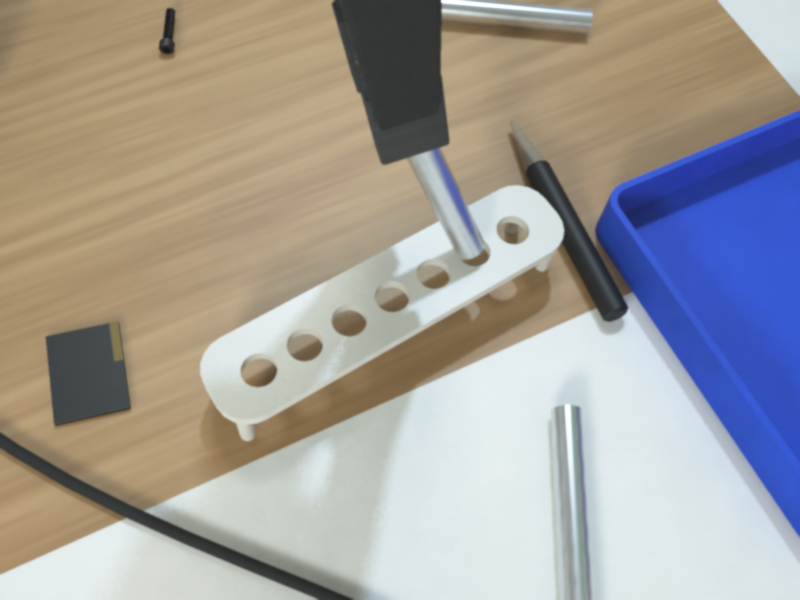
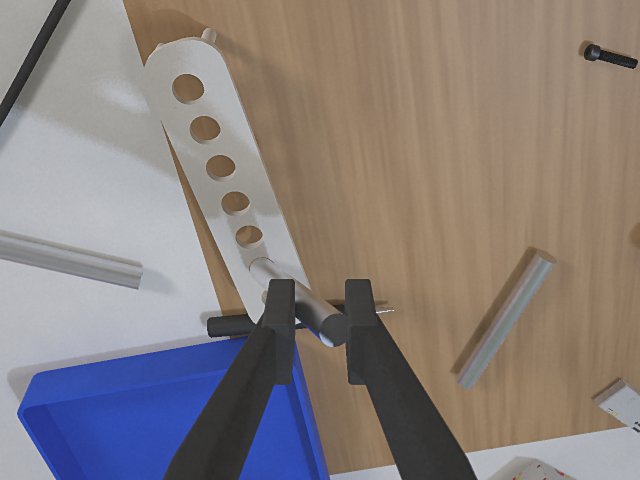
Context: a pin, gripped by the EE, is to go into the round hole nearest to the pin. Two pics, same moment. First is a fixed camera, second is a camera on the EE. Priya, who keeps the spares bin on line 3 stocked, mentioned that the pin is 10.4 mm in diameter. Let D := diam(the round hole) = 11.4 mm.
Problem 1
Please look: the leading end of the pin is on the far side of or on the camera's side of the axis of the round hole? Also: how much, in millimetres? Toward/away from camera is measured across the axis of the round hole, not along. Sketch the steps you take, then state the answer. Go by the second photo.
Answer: The second photo: tip at (261, 269), round hole at (262, 268)
The first photo: tip at (469, 246), round hole at (473, 251)
Let g be the gap along the axis, d the offset away from the second photo's camera, and s the offset to the right in the second photo
s ≈ -0.1 mm
In the second photo it looks 0.6 mm out along the axis: 0.56 g + 0.83 d = 0.6
In the first photo it looks -1.7 mm across the axis (right is positive): 0.89 d - 0.47 s = -1.7
Solving: g = 4.0 mm, d = -2.0 mm
Final answer: 2.0 mm to the camera's side
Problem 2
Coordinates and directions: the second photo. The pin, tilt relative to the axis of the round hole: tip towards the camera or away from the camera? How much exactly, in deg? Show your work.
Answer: Tip at (261, 269)
50 mm back along its center line: (299, 300)
If it were straight, that would be at (260, 350)
The difference has a component of 40.4 px towards the camera
At about 2.24 px/mm, that's 40.4 / 2.24 = 18.0 mm
Its back end leans asin(18.0 / 50) = 21° that way, so its tip points away from the camera
Final answer: 21 degrees away
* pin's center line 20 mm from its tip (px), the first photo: (450, 207)
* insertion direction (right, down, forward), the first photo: [-0.06, 0.46, 0.89]
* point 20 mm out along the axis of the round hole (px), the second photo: (261, 296)
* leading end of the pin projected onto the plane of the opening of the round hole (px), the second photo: (262, 264)
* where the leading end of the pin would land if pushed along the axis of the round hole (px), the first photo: (468, 252)
